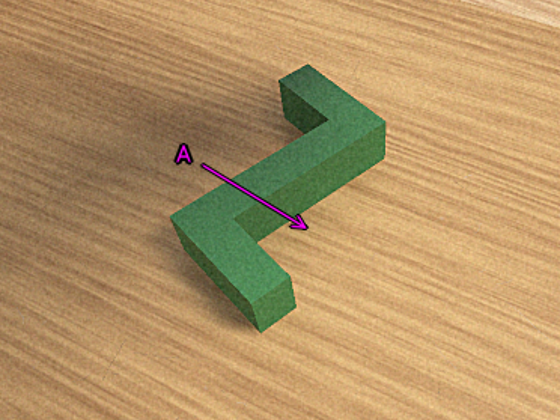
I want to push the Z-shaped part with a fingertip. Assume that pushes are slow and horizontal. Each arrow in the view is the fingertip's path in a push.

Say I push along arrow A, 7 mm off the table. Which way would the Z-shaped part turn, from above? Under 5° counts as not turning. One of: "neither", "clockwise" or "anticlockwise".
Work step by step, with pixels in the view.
The push goes from (203, 165) to (305, 227).
In the view, it goes mostly right.
The center of mass is at (286, 184). Projected to the push's height, it's at (287, 188).
The push's line passes below the center of mass.
Pushing right, below the center of mass, turns it counterclockwise.
Answer: anticlockwise
